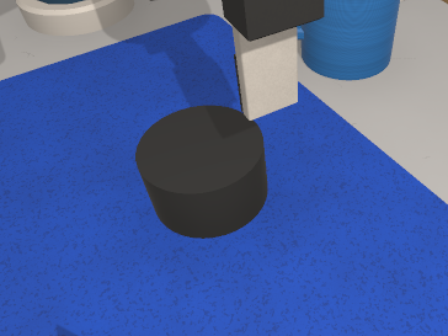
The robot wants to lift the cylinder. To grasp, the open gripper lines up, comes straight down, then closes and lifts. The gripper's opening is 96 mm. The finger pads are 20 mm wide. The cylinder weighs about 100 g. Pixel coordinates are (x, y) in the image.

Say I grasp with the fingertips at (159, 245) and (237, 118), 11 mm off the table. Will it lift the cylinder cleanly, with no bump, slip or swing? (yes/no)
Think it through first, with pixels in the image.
Way in: clear.
The fingers overlap it by 25 mm from their tips.
Width at the pads: 62 mm
Once gripped, the pads press on it head-on.
Weight: about 100 g
Center of mass: (206, 169), 4 mm horizontally from the middle of where it's gripped
The pads can hold that.
Answer: yes
